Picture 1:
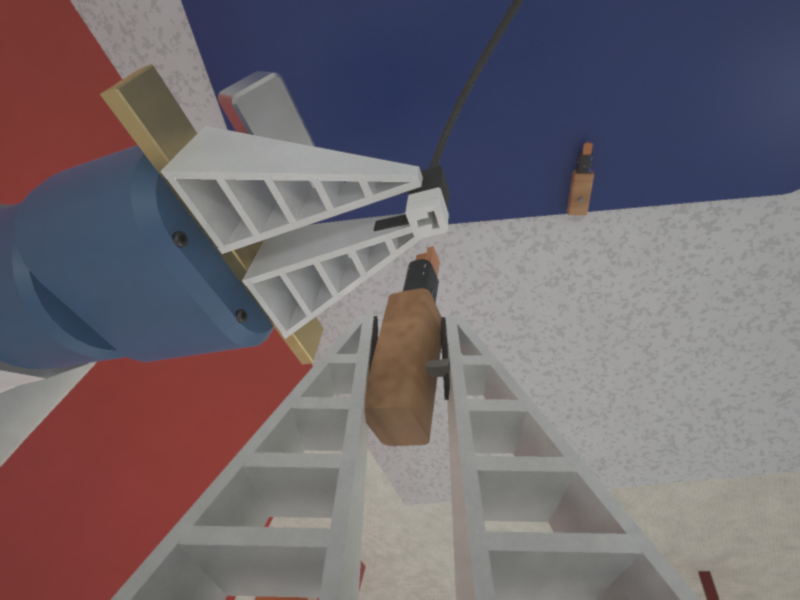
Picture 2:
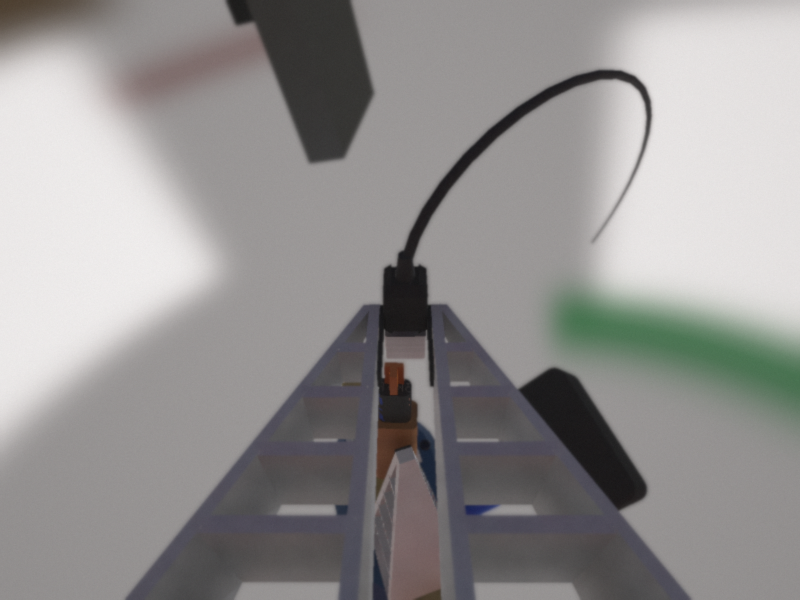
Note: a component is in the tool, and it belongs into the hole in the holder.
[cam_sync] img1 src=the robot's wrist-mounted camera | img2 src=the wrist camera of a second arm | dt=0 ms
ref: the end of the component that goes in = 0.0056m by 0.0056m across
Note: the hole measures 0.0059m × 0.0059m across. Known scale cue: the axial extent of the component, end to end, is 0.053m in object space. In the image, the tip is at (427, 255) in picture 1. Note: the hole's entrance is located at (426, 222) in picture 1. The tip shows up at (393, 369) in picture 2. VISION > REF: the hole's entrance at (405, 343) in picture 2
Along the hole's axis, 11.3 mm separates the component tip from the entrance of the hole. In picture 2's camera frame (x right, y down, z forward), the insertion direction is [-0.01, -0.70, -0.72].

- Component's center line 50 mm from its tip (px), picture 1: (397, 415)
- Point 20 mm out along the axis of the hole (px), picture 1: (422, 266)
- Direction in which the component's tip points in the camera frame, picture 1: [0.16, -0.70, 0.69]
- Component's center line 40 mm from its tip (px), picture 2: (395, 445)
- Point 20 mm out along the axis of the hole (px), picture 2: (405, 386)
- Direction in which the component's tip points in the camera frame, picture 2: [-0.01, -0.74, -0.67]
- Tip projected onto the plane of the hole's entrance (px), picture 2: (392, 344)
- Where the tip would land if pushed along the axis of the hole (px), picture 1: (429, 231)
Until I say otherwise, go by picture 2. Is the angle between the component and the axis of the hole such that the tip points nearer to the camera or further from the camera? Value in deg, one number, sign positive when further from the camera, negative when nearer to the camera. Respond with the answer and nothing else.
4
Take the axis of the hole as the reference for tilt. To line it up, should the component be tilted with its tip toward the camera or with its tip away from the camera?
Tilt it 4° with its tip toward the camera.
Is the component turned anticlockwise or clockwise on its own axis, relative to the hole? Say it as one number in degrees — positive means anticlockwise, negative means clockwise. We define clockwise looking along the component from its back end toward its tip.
2
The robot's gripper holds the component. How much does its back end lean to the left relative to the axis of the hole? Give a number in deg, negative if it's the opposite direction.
0
